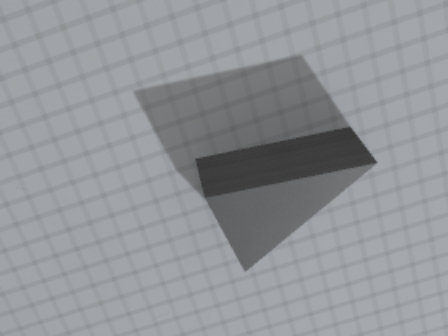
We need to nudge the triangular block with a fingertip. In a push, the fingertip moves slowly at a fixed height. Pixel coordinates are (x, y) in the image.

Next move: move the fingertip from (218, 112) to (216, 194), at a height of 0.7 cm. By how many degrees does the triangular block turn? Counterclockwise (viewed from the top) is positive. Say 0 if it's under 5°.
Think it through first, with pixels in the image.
In the image, it goes mostly down.
The center of mass is at (266, 191). Projected to the push's height, it's at (261, 178).
The push's line passes left of the center of mass.
Pushing down, left of the center of mass, turns it counterclockwise.
Answer: 44
